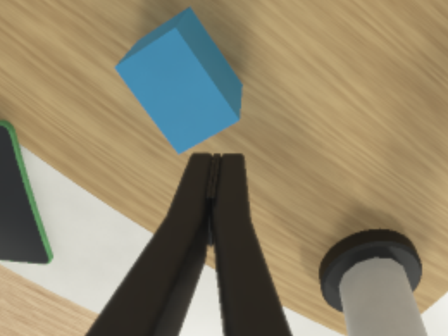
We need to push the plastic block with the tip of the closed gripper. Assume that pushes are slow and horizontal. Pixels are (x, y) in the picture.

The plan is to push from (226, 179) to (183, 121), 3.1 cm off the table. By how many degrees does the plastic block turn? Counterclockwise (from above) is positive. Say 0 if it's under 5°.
-15

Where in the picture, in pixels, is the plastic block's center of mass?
(184, 77)

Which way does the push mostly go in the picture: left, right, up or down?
up
